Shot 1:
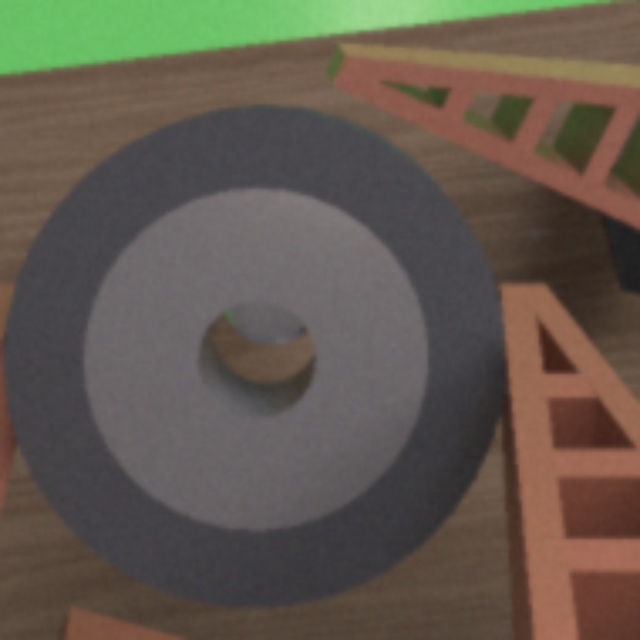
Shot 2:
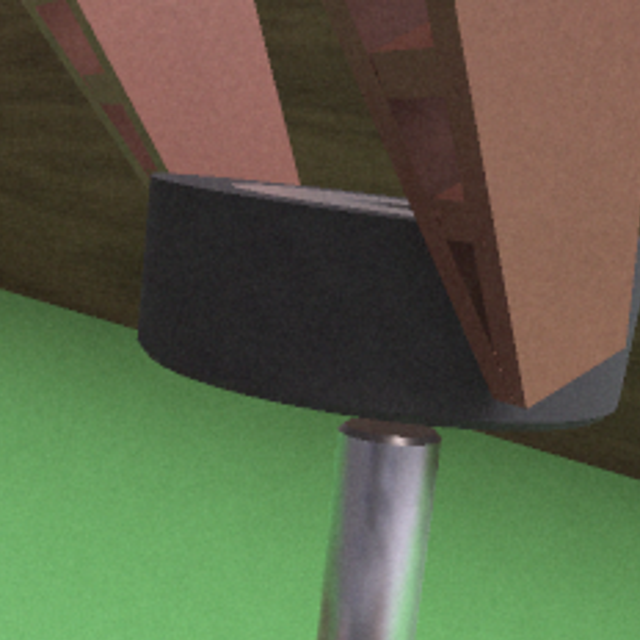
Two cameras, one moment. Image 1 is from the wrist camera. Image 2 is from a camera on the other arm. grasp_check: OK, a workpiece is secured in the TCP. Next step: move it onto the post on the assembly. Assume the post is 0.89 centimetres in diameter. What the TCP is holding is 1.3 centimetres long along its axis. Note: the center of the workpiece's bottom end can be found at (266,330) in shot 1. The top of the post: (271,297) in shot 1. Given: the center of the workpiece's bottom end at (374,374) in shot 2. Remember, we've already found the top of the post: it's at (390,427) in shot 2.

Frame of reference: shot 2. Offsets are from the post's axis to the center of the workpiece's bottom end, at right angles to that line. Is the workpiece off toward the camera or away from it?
toward
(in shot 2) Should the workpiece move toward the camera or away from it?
away
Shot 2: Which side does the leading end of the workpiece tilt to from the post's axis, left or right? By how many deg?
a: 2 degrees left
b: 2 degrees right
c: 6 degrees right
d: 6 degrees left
a
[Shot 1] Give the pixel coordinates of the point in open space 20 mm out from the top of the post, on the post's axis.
(252,345)
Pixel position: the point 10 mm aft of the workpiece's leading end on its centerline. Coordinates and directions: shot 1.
(259,352)
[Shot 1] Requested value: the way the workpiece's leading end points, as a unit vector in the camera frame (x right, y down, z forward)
[-0.04, -0.03, 1.00]
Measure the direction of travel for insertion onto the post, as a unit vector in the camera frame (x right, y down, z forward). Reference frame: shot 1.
[-0.02, -0.06, 1.00]
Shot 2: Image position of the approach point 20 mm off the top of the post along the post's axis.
(420,174)
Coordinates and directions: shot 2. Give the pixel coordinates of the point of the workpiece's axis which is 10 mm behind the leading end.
(393,249)
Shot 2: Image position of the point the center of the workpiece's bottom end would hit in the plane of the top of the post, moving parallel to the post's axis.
(368,427)
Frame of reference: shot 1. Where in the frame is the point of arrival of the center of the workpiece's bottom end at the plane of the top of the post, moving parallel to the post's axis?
(270,320)
